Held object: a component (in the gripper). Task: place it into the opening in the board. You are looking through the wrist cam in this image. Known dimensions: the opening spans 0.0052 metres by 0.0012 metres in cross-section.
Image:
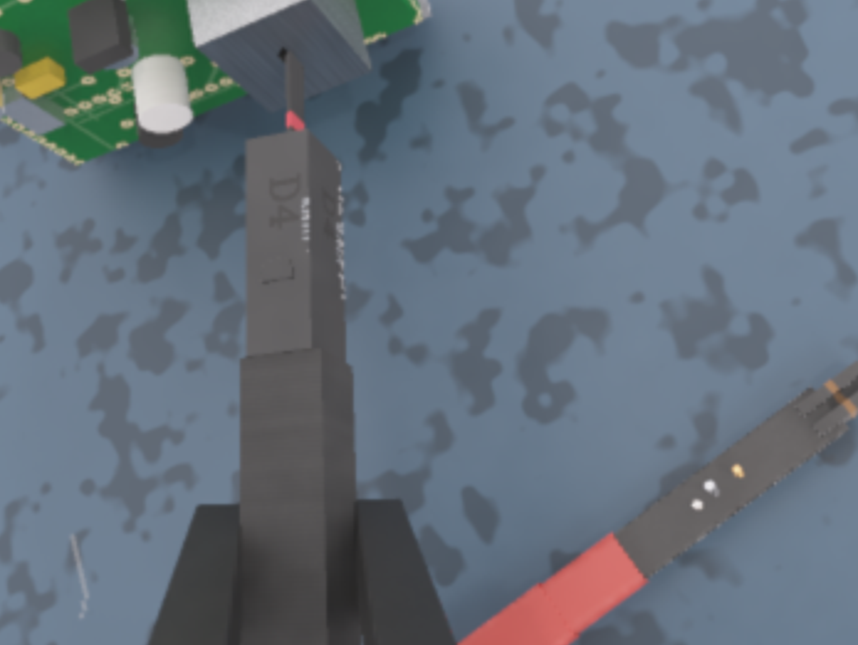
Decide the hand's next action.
Swing the component's rear end 10 deg right and 4 deg towards the camera, pivoting on its tip. Turn it 2 deg counterclockwise, as seen from its rear end. Shift the component 0.7 mm left and 1.0 mm away from the camera. Then guide it straight in.
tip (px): x=293, y=58
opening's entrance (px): x=288, y=59
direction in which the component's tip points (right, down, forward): [-0.04, -0.94, 0.33]
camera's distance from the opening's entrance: 13.9 cm
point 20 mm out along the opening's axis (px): x=318, y=199
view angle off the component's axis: 61 deg
